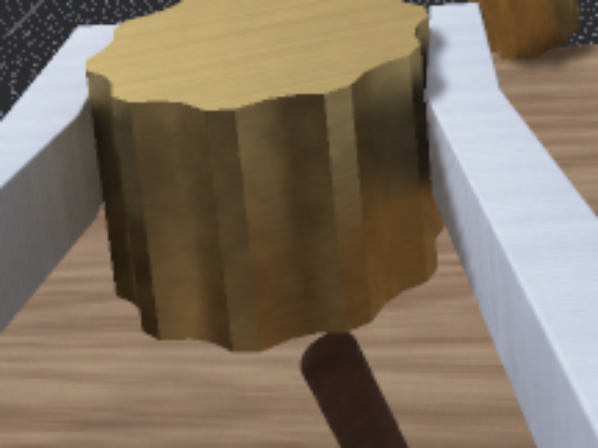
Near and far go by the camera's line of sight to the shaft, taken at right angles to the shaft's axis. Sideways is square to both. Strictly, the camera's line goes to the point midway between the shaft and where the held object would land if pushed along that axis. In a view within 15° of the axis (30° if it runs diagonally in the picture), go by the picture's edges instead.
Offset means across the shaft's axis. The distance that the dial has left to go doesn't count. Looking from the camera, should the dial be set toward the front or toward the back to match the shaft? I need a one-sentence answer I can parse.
It should be set toward the back.
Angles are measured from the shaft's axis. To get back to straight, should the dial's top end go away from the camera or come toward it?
Toward
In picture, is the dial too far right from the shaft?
Yes
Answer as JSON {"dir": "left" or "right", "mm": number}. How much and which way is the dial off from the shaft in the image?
{"dir": "right", "mm": 1}
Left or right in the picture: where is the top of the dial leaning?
Right
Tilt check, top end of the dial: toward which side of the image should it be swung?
Left
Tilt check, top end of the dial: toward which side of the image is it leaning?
Right
